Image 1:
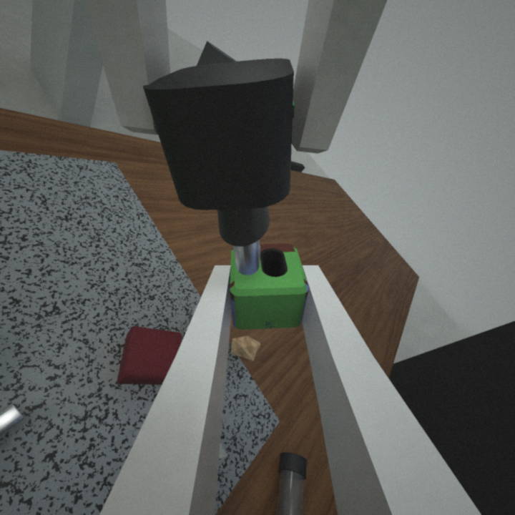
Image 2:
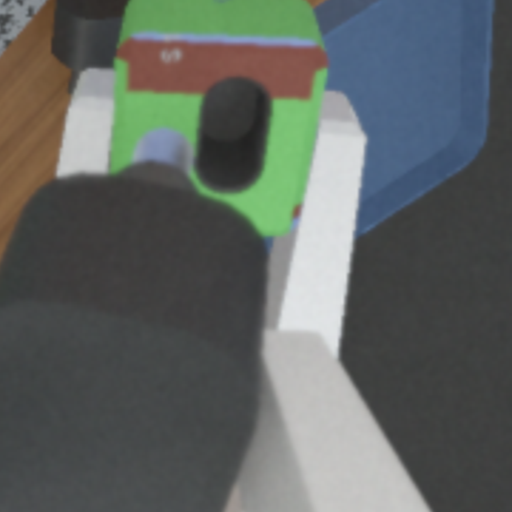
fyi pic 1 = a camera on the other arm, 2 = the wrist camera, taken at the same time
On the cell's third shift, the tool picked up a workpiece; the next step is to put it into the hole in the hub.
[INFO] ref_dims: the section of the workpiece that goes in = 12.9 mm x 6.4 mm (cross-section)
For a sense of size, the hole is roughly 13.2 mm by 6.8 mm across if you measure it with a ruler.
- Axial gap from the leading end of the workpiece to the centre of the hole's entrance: 3.7 mm
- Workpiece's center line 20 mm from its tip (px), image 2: (133, 282)
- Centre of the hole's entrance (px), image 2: (232, 137)
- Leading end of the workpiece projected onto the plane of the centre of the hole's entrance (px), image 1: (249, 269)
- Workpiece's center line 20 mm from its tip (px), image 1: (241, 198)

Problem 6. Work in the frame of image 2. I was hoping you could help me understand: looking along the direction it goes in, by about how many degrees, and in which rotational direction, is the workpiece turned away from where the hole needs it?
7° clockwise

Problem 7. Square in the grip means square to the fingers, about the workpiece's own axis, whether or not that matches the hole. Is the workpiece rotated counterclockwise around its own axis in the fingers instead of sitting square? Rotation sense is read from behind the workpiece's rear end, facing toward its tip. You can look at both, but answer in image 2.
No
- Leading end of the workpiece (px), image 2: (159, 176)
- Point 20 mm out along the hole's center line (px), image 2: (238, 225)

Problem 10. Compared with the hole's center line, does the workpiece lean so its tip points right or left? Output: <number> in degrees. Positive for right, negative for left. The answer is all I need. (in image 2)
+5
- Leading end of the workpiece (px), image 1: (249, 259)

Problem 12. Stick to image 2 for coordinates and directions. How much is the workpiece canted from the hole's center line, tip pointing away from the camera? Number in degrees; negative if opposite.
-4
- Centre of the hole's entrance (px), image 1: (273, 261)
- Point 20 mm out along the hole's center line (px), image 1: (277, 202)
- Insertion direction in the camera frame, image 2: [0.16, -0.56, 0.81]
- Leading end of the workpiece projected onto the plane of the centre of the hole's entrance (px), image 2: (160, 162)

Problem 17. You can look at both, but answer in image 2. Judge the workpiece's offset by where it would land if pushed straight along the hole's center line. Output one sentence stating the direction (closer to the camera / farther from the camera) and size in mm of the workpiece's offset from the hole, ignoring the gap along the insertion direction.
The workpiece is 2.8 mm farther from the camera.

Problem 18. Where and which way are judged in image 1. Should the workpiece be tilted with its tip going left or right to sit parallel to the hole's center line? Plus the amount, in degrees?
Left, 4°

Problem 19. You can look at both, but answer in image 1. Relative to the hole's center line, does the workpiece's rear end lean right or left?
Left
